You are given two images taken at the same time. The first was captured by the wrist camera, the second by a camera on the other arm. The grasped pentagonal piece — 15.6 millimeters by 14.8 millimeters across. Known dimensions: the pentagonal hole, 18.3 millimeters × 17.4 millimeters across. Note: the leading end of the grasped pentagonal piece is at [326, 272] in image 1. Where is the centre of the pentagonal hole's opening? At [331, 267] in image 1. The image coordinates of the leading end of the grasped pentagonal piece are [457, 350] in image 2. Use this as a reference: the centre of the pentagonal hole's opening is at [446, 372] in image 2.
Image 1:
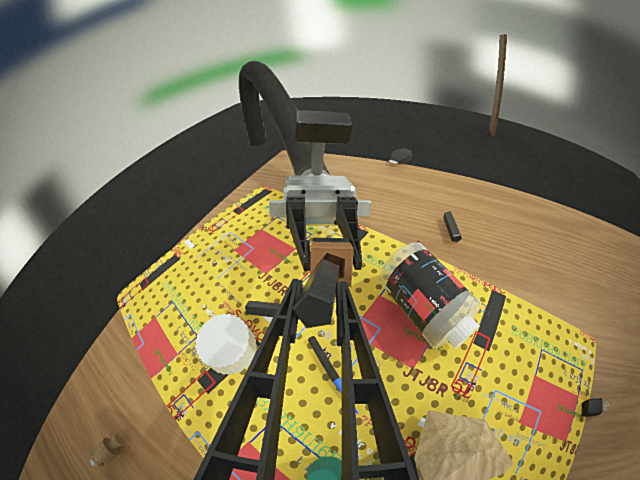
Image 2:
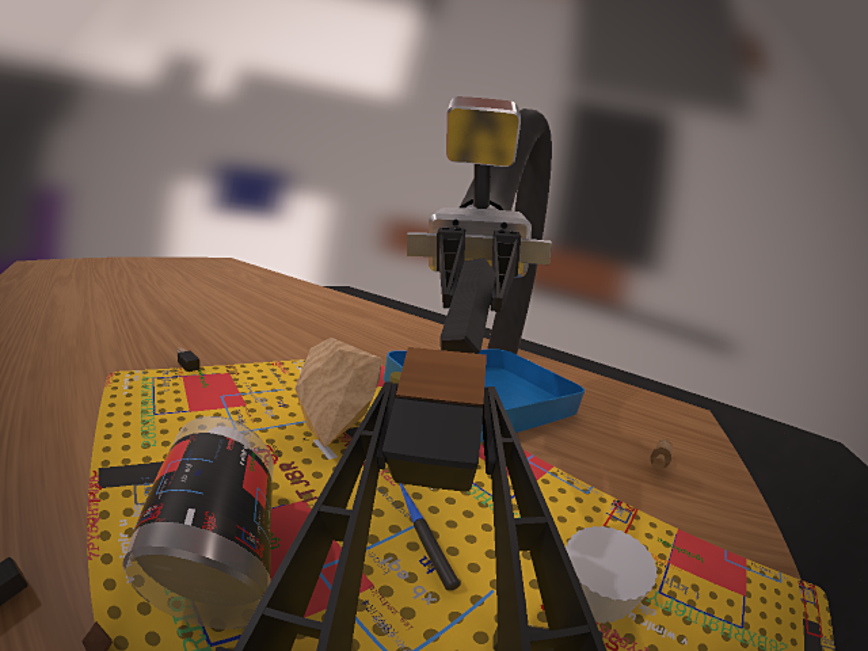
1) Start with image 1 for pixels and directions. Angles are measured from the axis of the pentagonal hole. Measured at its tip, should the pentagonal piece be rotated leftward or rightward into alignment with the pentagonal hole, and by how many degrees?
Leftward, 6°

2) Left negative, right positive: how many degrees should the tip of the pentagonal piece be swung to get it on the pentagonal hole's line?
-6°
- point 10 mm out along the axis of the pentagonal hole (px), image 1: [331, 273]
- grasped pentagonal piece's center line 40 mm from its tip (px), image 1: [317, 301]
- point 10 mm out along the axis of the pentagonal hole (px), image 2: [449, 350]
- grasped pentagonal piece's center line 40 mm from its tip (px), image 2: [475, 282]
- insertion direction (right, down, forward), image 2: [-0.14, 0.71, -0.69]
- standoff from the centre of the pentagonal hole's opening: 10.1 mm
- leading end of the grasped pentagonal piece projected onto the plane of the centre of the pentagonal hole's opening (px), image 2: [454, 373]
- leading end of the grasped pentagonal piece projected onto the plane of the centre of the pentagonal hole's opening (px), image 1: [326, 267]
